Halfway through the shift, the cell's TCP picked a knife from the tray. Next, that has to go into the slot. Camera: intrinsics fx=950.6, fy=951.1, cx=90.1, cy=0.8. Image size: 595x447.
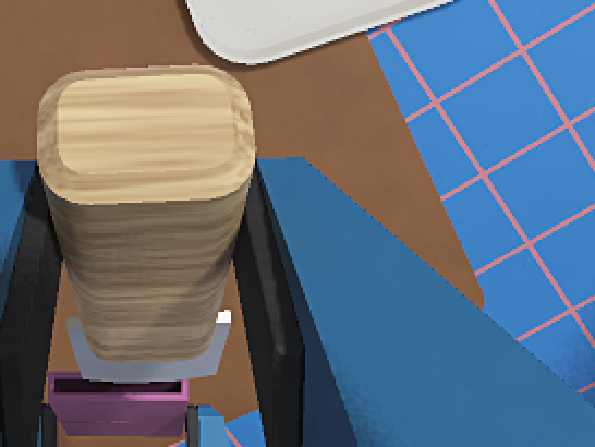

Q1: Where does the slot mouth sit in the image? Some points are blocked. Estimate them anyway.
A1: (117, 385)

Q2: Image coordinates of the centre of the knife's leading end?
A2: (149, 379)

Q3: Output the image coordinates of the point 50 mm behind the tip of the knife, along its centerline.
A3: (148, 319)

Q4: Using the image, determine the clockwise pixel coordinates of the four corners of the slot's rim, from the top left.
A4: (54, 378), (181, 378), (182, 394), (53, 393)

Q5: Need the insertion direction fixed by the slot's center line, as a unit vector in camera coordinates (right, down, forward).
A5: [0.06, 0.52, 0.85]

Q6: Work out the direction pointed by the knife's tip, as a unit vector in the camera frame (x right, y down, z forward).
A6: [0.06, 0.52, 0.85]

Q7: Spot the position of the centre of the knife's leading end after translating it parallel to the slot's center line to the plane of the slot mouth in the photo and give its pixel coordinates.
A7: (149, 389)

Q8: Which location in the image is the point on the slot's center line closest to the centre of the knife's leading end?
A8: (116, 376)

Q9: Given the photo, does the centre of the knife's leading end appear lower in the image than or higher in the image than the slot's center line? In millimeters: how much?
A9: lower, 0.7 mm

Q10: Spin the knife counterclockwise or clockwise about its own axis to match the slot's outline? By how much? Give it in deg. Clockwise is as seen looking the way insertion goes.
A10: clockwise, 2°

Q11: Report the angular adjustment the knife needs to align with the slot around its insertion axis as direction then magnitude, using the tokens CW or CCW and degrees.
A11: CW 2

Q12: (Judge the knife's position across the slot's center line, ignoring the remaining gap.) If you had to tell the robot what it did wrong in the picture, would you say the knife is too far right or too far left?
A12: I'd say it's too far right.

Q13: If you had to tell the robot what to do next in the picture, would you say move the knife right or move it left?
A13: I'd say move it left.

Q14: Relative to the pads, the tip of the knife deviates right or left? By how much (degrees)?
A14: 0°
